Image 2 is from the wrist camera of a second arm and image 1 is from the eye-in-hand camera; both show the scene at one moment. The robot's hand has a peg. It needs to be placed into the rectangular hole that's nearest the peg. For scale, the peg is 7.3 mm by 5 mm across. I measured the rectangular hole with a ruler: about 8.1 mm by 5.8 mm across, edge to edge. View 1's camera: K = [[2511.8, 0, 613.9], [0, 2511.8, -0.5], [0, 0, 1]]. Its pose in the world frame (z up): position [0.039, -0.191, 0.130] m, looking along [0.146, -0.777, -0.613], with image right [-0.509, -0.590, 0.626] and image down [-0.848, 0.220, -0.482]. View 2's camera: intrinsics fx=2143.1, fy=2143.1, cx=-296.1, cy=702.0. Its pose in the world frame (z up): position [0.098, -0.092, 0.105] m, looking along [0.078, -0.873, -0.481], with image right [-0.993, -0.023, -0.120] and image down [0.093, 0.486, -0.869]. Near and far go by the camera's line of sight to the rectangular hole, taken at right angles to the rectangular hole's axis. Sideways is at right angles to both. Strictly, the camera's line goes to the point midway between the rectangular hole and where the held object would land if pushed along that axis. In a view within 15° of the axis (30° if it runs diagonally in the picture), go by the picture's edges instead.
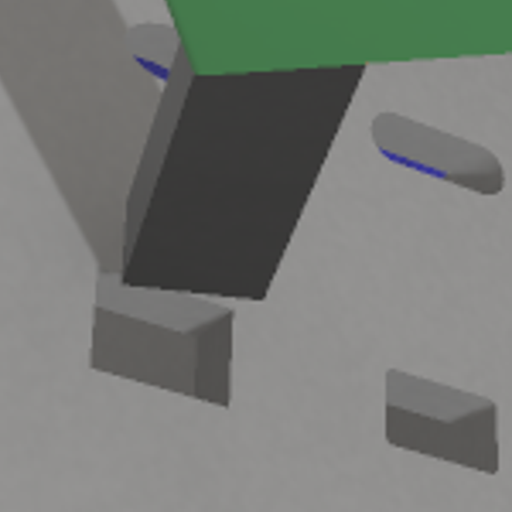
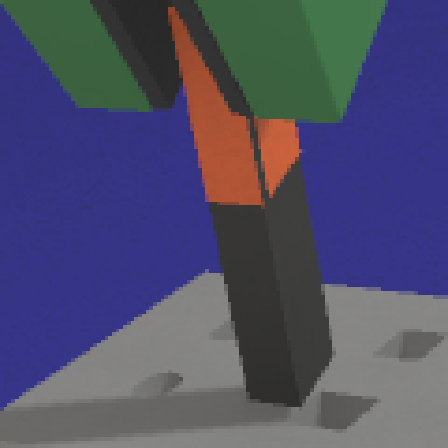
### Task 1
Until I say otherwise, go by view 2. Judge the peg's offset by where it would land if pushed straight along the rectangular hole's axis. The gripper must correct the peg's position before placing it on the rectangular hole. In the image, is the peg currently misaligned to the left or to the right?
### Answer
To the left
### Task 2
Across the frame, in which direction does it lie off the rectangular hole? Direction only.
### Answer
left
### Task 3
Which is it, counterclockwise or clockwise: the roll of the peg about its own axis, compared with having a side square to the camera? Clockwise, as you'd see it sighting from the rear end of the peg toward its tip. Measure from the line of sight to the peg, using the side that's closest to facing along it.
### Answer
clockwise
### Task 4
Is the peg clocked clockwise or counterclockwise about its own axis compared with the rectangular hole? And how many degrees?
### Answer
0°
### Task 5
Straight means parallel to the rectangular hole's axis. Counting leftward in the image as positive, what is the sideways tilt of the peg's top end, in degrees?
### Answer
8°
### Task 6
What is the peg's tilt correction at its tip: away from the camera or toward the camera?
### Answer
The tip needs 19° toward the camera.
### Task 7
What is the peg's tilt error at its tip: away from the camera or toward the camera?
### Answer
The tip is off by 19° away from the camera.
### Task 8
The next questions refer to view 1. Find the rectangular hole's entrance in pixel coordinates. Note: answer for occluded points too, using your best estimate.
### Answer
(163, 337)
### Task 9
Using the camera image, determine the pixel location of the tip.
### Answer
(194, 252)
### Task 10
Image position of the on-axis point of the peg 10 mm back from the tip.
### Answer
(233, 151)
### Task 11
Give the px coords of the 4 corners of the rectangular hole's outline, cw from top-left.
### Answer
(97, 266), (233, 309), (229, 408), (89, 367)
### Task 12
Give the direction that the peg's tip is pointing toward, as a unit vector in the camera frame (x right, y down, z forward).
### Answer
[-0.32, 0.57, 0.76]
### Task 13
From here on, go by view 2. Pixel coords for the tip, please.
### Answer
(292, 379)
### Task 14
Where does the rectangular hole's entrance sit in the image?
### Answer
(331, 410)
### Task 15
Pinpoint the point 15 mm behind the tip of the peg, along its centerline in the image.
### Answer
(266, 246)
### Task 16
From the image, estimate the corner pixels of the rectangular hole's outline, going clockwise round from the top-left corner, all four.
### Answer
(282, 422), (320, 390), (381, 399), (343, 431)
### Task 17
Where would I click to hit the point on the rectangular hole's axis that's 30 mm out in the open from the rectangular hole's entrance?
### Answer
(339, 72)
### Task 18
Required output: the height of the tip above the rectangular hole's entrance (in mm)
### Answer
2.3
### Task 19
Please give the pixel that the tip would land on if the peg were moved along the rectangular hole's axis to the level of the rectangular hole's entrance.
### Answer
(291, 404)
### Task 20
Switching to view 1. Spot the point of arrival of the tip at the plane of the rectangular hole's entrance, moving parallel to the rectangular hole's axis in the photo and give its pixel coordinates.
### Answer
(170, 271)
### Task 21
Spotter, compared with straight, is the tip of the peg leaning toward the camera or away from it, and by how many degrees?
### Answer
Away from the camera, 14°
